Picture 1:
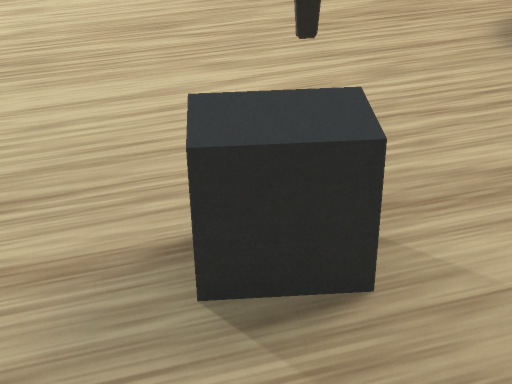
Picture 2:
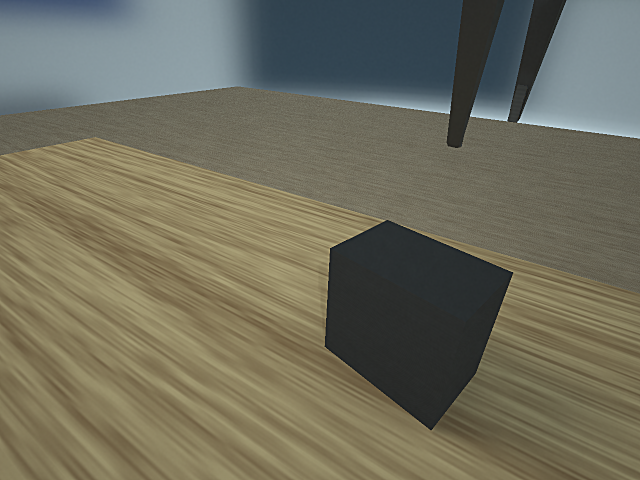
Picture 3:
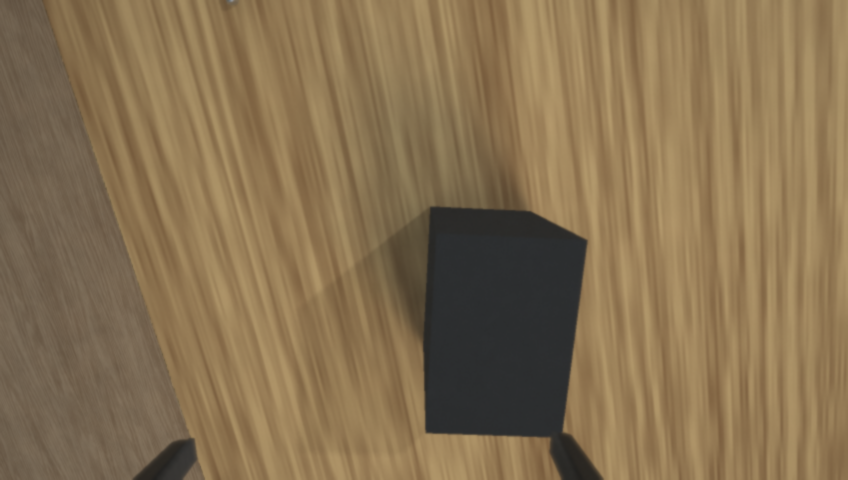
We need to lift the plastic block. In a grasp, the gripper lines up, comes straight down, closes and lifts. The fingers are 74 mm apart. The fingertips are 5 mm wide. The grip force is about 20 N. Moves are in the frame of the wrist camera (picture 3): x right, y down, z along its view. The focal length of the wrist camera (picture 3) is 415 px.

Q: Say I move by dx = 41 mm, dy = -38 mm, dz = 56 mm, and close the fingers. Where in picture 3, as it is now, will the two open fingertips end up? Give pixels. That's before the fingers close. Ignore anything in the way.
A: (405, 255) and (618, 253)

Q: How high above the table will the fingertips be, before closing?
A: 69 mm

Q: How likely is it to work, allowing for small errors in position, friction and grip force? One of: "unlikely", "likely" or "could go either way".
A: likely

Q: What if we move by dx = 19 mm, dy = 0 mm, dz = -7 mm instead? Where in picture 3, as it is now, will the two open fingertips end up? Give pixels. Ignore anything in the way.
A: (274, 465) and (656, 458)

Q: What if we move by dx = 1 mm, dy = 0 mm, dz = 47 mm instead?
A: (279, 374) and (508, 370)

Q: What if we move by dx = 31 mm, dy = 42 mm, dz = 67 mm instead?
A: (379, 469) and (578, 465)
